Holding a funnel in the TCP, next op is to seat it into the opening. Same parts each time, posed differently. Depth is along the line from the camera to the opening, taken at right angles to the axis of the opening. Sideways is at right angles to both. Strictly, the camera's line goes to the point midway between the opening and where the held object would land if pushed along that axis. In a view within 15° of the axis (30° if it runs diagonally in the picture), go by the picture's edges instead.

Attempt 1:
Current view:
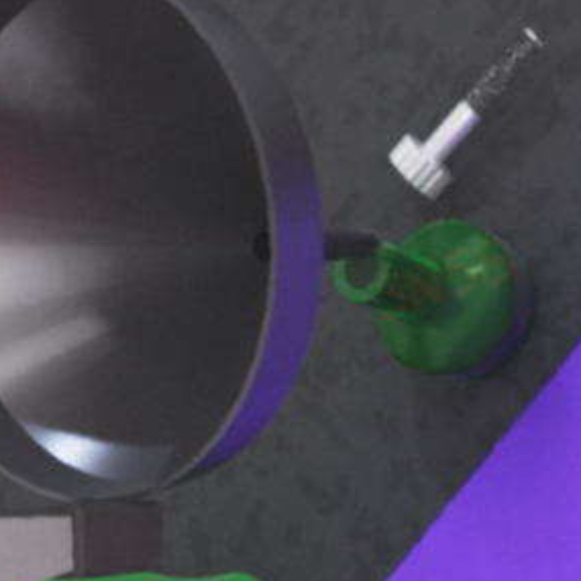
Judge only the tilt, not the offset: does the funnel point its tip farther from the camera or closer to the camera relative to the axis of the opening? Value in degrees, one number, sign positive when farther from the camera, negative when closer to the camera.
6
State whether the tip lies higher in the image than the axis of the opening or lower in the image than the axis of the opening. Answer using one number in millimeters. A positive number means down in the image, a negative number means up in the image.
-4.4
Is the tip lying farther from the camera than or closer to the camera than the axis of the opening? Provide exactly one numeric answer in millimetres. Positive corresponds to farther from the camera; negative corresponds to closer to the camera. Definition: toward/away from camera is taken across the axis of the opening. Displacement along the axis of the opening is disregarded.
-0.6
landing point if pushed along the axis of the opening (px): (372, 247)
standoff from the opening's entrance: 2.5 mm

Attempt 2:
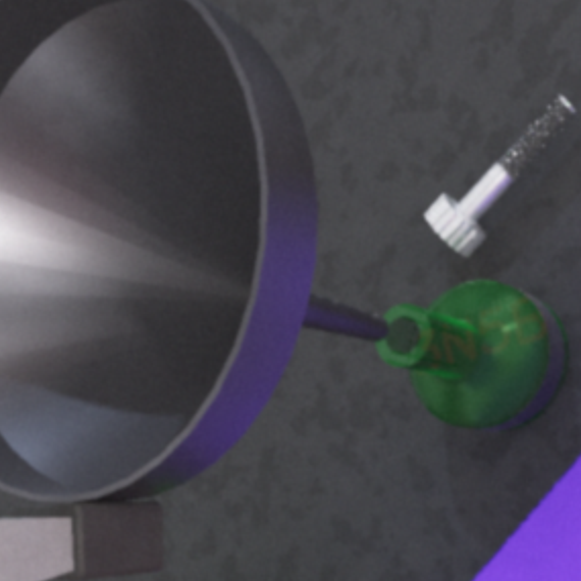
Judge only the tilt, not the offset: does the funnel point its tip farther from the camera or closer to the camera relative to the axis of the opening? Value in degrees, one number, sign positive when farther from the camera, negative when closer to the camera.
0
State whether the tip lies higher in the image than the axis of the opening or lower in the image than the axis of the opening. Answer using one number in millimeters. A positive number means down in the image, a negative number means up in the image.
0.0
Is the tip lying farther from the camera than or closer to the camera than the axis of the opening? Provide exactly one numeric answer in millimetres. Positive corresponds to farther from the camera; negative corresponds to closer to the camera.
0.0
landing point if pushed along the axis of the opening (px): (402, 335)
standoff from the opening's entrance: 10.7 mm

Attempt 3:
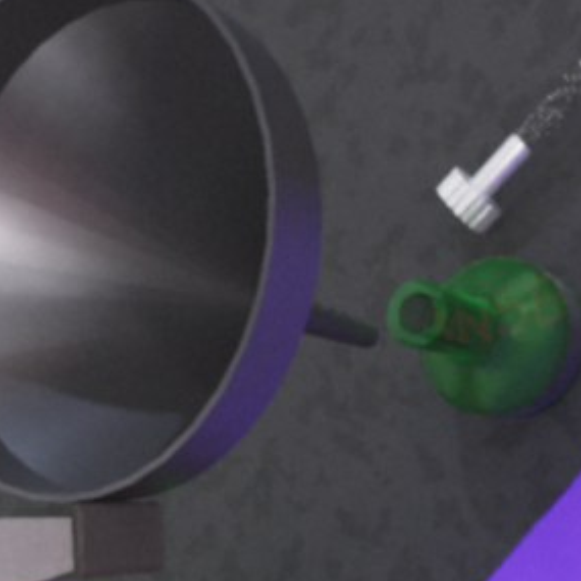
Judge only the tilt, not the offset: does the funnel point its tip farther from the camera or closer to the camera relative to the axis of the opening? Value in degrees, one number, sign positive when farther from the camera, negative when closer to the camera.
1
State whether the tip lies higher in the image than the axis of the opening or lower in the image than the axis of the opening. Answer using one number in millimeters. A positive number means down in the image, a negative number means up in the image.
6.3
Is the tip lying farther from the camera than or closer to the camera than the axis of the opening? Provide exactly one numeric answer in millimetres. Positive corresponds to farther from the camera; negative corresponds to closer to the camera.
8.2
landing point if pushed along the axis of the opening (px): (369, 335)
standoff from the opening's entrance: 0.7 mm

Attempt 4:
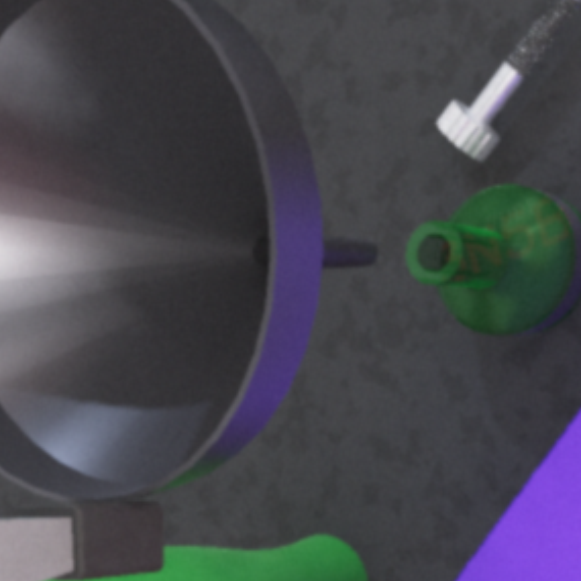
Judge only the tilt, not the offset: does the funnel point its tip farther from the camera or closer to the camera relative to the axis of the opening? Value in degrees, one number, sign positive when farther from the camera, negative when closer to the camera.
2
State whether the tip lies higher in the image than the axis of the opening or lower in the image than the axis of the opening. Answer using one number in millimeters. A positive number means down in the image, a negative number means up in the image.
1.4
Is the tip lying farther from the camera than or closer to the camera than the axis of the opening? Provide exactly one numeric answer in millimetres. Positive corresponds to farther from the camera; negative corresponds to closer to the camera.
4.4
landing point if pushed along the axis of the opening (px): (413, 257)
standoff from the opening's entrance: 19.8 mm

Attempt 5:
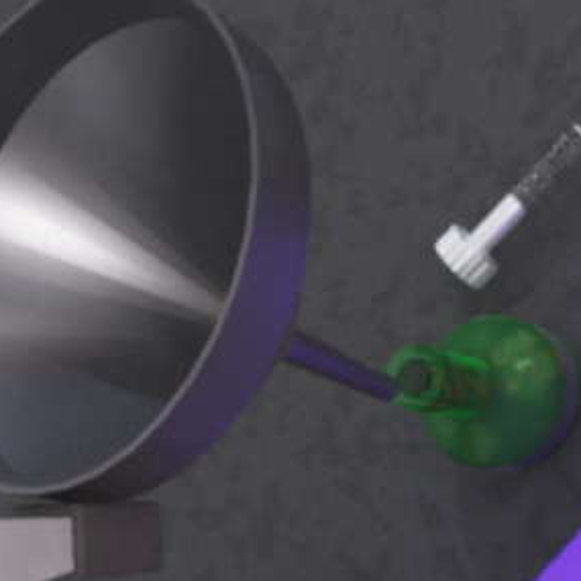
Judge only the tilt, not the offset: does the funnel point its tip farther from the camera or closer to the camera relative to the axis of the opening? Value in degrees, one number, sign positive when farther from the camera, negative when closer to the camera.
-4
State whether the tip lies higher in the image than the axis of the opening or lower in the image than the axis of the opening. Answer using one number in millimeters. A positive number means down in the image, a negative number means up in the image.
2.8
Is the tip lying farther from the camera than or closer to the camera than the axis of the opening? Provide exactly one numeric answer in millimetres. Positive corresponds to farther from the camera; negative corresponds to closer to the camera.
2.3
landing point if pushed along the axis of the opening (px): (400, 390)
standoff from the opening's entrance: 4.9 mm

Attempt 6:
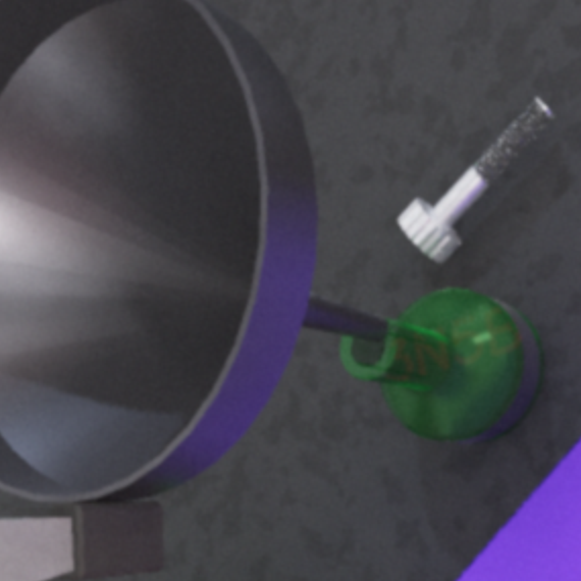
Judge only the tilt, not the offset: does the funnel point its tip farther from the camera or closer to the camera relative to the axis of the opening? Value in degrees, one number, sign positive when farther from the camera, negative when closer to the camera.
0
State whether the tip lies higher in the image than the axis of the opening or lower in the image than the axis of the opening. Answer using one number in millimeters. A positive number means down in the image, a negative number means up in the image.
-3.7
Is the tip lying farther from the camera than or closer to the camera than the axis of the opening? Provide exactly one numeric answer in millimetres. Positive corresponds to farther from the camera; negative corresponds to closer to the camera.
-1.1
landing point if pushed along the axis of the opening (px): (377, 328)
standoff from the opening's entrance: 0.1 mm

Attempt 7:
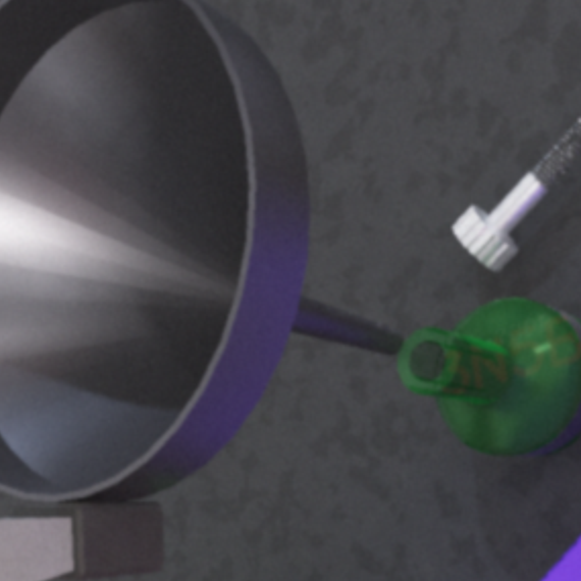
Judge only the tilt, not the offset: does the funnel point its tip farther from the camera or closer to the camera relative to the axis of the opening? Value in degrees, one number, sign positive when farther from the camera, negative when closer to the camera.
-1
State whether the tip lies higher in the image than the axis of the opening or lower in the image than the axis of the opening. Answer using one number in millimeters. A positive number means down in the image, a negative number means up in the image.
-2.0
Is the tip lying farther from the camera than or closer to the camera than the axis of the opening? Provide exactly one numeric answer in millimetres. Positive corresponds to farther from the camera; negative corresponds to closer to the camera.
8.0
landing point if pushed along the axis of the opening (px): (392, 342)
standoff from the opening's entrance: 0.2 mm
